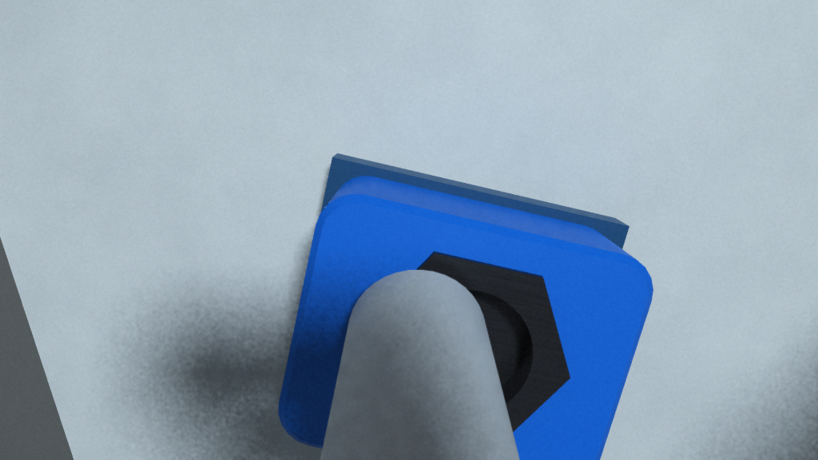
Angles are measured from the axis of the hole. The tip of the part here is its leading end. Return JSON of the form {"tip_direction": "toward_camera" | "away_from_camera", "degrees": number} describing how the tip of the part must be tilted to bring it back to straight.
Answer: {"tip_direction": "away_from_camera", "degrees": 6}

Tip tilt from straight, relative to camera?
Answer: 6° toward the camera.

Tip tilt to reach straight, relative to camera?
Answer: 6° away from the camera.

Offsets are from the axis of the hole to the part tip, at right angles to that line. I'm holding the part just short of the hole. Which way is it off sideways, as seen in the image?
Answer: Left.

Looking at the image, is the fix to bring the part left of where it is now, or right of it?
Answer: The fix is to bring it right.

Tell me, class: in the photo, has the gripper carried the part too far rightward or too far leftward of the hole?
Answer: It has carried it too far leftward.

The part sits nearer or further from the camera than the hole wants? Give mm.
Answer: Nearer, 9.4 mm.

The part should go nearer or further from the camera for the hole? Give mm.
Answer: Further, 9.4 mm.
